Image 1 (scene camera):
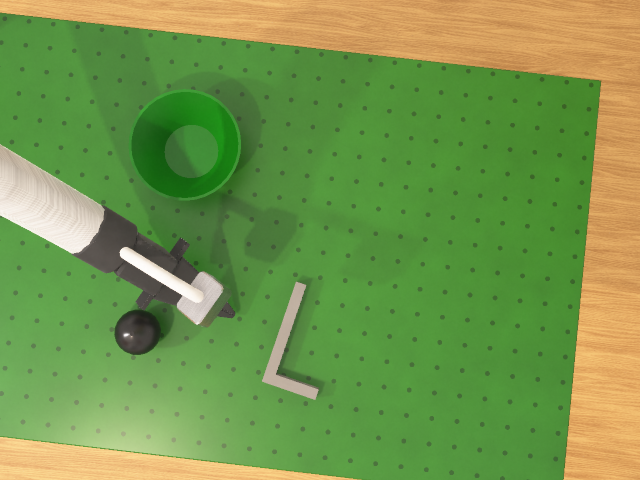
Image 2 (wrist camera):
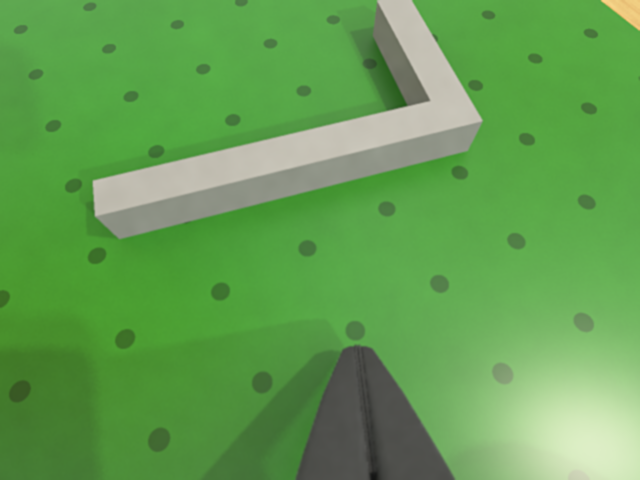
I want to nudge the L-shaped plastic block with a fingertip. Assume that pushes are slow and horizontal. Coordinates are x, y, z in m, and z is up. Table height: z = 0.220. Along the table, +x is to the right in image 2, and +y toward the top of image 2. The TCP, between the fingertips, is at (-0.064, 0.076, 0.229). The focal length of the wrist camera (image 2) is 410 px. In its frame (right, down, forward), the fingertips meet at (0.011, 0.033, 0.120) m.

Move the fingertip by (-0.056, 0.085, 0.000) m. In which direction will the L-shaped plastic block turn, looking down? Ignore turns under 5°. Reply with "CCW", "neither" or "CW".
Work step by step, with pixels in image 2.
The push goes from (357, 353) to (200, 126).
In image 2, it goes mostly up.
The center of mass is at (334, 130).
The push's line passes left of the center of mass.
Pushing up, left of the center of mass, turns it clockwise.
Answer: CW
